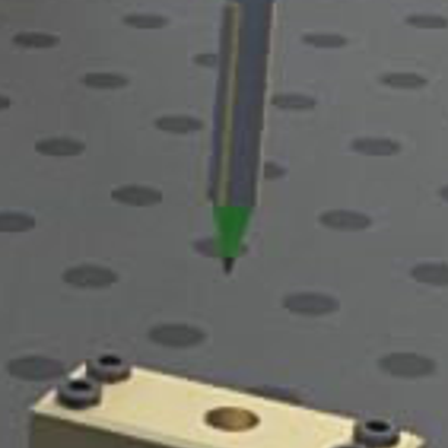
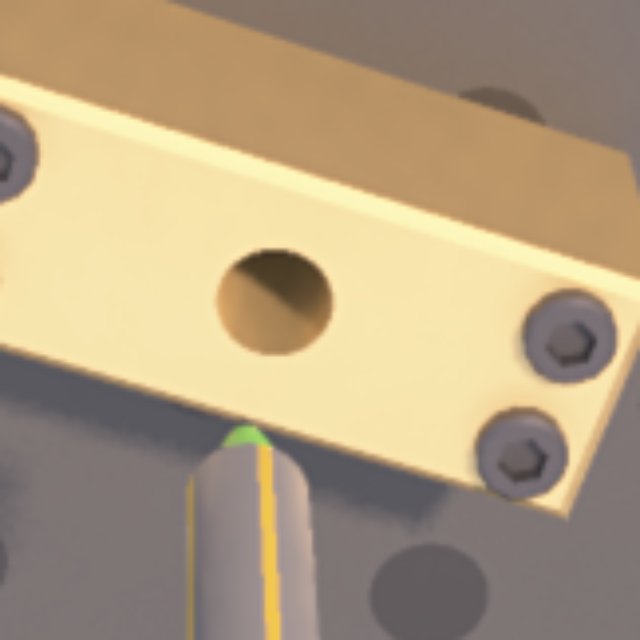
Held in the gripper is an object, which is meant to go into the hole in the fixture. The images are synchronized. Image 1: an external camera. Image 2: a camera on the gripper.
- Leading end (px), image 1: (227, 272)
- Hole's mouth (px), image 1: (231, 419)
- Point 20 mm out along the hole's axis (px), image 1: (239, 292)
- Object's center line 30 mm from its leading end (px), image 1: (243, 69)
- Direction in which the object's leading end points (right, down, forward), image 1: [-0.05, 0.91, 0.41]
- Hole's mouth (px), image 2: (274, 302)
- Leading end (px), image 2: (245, 423)
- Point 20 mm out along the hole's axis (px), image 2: (276, 430)
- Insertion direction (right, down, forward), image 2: [-0.07, -0.51, 0.86]
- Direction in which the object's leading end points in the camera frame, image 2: [-0.09, -0.47, 0.88]
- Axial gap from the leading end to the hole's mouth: 22 mm
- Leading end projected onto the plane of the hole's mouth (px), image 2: (246, 282)
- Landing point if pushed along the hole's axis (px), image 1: (218, 413)
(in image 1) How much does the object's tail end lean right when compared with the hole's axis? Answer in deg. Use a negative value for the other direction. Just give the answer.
1
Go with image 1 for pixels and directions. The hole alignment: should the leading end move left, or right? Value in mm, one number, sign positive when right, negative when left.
2
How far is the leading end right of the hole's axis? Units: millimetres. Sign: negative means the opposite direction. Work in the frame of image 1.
-2
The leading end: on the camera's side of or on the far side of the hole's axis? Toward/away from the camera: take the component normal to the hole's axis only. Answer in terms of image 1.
Far side
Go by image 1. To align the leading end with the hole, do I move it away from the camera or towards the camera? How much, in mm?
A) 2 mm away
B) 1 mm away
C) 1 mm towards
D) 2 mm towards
D
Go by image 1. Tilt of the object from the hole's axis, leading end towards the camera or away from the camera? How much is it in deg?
Towards, 2°
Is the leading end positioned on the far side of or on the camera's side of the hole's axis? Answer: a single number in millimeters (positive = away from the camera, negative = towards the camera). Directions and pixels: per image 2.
-1
